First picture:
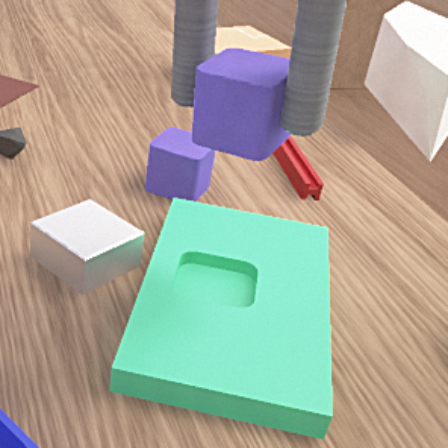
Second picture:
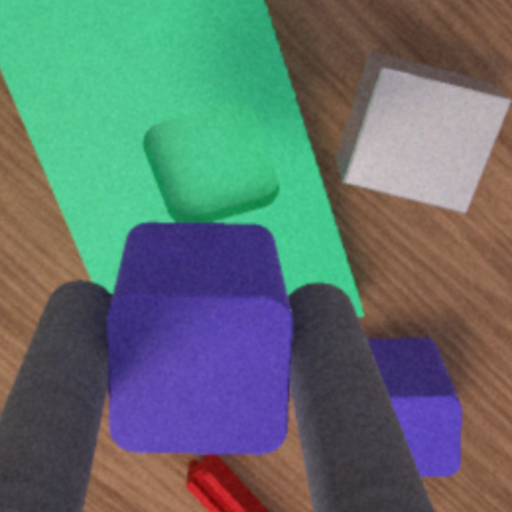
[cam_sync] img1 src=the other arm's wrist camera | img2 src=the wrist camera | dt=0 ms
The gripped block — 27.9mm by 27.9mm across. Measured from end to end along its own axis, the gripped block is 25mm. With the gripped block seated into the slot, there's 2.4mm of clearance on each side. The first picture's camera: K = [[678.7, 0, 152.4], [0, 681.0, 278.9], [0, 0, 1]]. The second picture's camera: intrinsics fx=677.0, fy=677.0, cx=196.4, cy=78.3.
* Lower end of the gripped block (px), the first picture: (241, 137)
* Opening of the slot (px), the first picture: (216, 278)
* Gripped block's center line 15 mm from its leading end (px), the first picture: (245, 96)
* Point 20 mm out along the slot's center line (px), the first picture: (224, 235)
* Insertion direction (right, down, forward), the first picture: [-0.11, 0.80, 0.59]
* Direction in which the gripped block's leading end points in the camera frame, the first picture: [-0.03, 0.80, 0.60]
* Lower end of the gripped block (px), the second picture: (199, 290)
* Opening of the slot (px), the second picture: (211, 166)
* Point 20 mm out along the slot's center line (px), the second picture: (207, 198)
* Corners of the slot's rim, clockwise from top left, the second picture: (135, 129), (249, 95), (285, 201), (175, 232)
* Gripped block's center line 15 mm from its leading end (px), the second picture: (199, 337)
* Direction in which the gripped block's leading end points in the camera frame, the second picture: [0.01, -0.22, 0.97]
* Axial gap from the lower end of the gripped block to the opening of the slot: 60.6 mm
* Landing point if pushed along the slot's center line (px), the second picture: (214, 162)
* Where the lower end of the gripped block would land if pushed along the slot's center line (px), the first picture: (213, 278)

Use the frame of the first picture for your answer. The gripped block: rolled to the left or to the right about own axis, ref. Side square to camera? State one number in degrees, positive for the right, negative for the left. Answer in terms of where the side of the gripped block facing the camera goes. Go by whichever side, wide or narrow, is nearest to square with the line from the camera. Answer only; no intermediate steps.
-22

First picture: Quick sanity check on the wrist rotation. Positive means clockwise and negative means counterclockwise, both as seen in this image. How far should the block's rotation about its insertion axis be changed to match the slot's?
-20°
